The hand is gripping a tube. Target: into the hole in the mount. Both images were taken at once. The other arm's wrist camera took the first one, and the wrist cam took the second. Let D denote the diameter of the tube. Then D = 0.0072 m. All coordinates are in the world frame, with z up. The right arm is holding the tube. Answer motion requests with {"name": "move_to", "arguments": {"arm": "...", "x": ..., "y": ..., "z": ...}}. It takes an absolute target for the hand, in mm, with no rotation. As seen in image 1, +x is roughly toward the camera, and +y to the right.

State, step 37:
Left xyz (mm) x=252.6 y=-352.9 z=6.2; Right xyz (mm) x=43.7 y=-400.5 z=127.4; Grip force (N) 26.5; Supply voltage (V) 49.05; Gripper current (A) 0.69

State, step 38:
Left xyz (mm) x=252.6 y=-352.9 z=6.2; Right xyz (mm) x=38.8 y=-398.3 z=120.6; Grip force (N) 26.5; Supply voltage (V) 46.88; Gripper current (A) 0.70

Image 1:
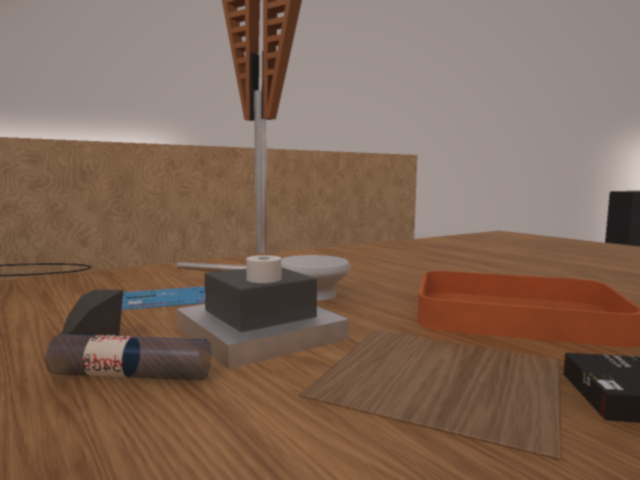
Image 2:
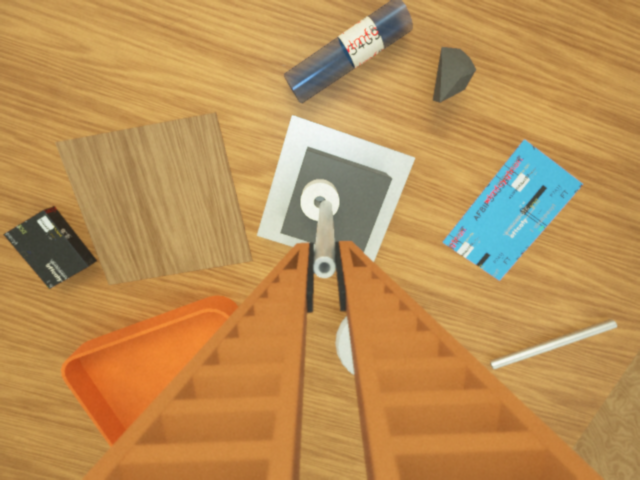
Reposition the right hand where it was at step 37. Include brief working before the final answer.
Now at x=38.8 y=-398.3 z=120.6
Move by x=4.9 y=-2.2 z=6.8
x: 38.8 + 4.9 = 43.7
y: -398.3 - 2.2 = -400.5
z: 120.6 + 6.8 = 127.4
=> {"name": "move_to", "arguments": {"arm": "right", "x": 43.7, "y": -400.5, "z": 127.4}}
